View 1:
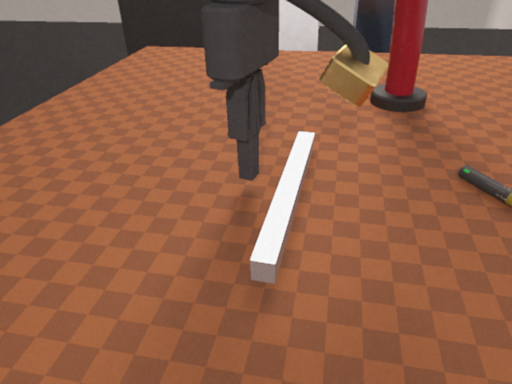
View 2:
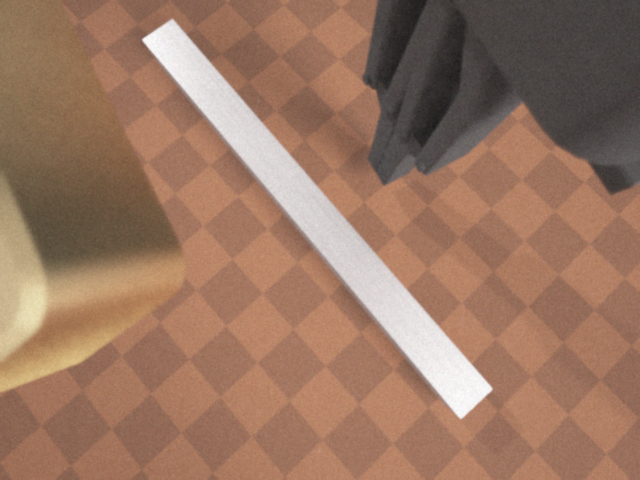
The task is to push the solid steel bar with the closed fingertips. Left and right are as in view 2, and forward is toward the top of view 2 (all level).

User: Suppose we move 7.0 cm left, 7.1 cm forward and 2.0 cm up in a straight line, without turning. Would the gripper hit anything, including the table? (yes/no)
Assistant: no
